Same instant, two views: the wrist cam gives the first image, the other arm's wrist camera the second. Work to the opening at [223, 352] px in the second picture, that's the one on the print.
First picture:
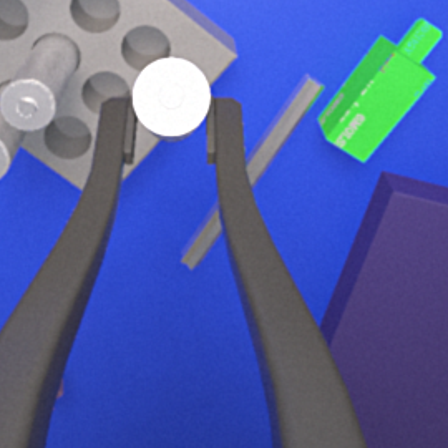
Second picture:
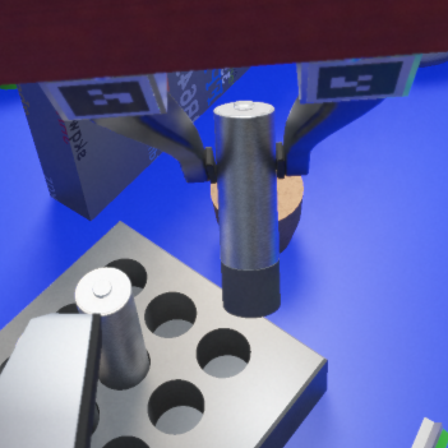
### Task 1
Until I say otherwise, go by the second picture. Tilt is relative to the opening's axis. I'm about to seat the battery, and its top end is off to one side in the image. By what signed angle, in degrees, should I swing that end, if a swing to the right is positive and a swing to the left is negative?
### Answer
-3°
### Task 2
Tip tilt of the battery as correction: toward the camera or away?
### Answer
As correction, the tip should be tilted 30° away from the camera.
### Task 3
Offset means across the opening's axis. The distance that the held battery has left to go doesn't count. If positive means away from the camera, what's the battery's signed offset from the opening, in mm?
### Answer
-7 mm
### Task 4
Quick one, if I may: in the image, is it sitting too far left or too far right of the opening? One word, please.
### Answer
right
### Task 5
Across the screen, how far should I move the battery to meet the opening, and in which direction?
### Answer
9 mm to the left
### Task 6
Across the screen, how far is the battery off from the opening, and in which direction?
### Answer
9 mm to the right
